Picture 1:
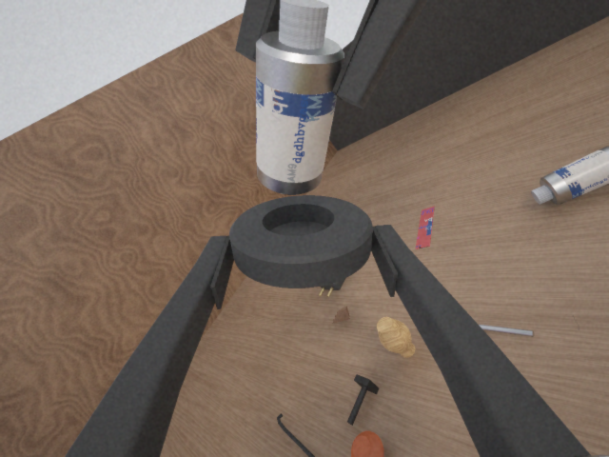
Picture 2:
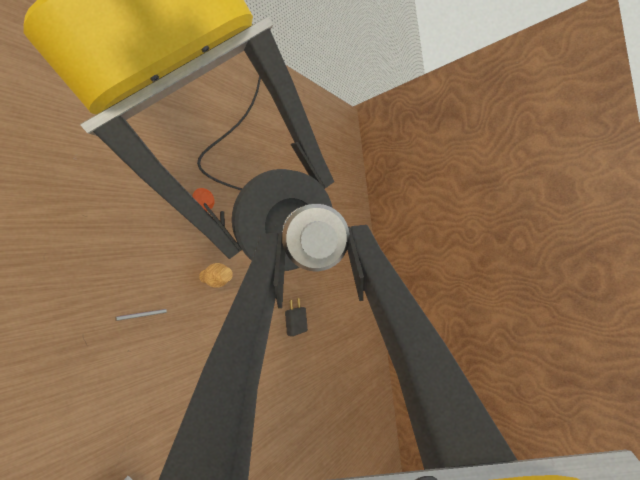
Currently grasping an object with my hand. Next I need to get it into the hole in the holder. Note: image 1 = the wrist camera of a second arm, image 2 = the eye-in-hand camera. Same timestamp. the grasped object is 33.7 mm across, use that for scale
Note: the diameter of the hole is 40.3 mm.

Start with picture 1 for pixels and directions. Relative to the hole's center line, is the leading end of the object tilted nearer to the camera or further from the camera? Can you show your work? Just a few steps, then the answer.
If it were straight, the object would be seen about 72° from end-on
It's seen about 54° from end-on
Its rear end leans 72 - 54 = 18° nearer to the camera, so its leading end points further from the camera
=> further

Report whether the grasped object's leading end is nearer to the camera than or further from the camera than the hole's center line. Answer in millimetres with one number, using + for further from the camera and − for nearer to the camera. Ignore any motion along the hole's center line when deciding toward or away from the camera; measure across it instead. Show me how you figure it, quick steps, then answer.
Picture 1: leading end at (289, 176), hole at (298, 218)
Picture 2: leading end at (307, 231), hole at (291, 224)
Let g be the gap along the axis, d the offset away from picture 1's camera, and s the offset to the right in picture 1
s ≈ -3.2 mm
In picture 1 it looks 22.0 mm out along the axis: 0.9 g + 0.43 d = 22.0
In picture 2 it looks 11.8 mm out along the axis: 0.39 g + 0.86 d - 0.33 s = 11.8
Solving: g = 23.6 mm, d = 1.8 mm
=> +1.8

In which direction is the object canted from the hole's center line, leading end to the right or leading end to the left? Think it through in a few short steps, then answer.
Leading end at (289, 176)
50 mm back along its center line: (298, 75)
If it were straight, that would be at (280, 68)
The difference has a component of 16.7 px to the right
At about 2.36 px/mm, that's 16.7 / 2.36 = 7.1 mm
Its rear end leans asin(7.1 / 50) = 8° that way, so its leading end points to the left
=> left
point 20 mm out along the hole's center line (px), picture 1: (295, 183)
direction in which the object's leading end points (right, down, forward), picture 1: [-0.11, 0.69, 0.72]
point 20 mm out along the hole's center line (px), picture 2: (300, 230)
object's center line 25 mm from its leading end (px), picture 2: (310, 233)
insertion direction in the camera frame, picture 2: [-0.41, -0.25, 0.88]
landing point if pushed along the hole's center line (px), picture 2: (295, 224)
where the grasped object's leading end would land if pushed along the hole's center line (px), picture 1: (292, 217)

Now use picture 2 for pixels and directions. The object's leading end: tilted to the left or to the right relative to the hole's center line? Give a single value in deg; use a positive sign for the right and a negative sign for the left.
+17

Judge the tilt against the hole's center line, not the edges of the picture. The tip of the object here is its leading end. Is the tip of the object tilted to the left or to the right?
The tip is tilted to the right.
